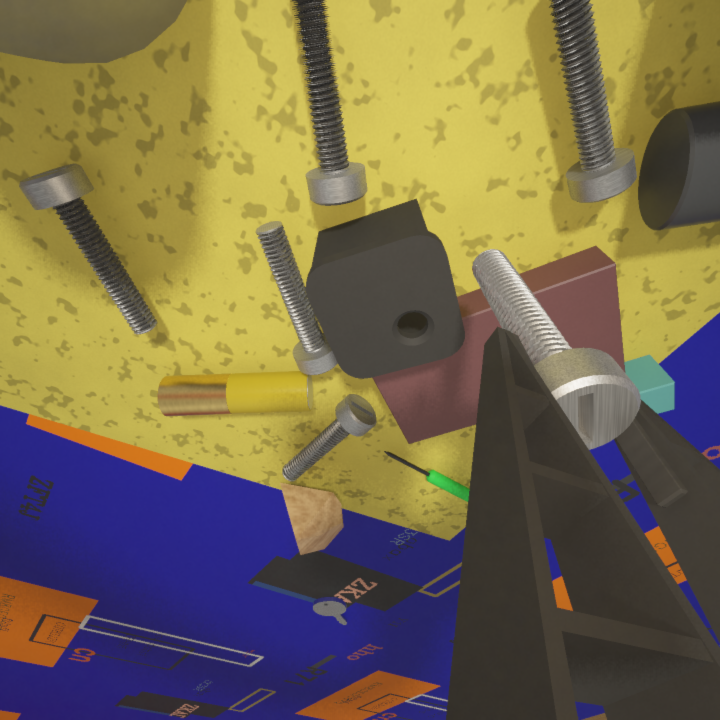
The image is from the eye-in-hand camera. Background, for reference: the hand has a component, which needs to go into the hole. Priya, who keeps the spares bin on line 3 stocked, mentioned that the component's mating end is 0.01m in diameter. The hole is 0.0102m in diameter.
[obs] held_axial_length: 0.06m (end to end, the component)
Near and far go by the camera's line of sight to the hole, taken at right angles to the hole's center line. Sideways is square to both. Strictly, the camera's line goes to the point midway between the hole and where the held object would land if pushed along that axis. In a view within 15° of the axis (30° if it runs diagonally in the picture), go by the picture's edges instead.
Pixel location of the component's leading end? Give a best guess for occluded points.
(488, 264)
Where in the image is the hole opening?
(413, 328)
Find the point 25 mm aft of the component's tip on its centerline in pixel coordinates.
(518, 312)
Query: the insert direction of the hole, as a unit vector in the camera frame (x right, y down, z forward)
[0.00, -0.60, 0.80]
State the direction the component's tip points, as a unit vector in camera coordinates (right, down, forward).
[-0.04, -0.62, 0.78]
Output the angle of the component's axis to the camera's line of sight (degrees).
31.8 degrees
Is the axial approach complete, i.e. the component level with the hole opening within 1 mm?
No
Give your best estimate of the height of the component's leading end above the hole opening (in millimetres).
6 mm
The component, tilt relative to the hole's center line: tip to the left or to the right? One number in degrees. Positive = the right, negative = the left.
-1.7
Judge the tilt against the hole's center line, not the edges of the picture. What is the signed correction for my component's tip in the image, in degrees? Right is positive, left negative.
1.7°
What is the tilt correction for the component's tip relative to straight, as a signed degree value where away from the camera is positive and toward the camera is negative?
+2.1°
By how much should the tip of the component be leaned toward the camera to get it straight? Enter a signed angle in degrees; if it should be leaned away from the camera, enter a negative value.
-2.1°
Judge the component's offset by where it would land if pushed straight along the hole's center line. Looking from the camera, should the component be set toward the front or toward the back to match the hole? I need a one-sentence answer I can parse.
It should be set toward the back.
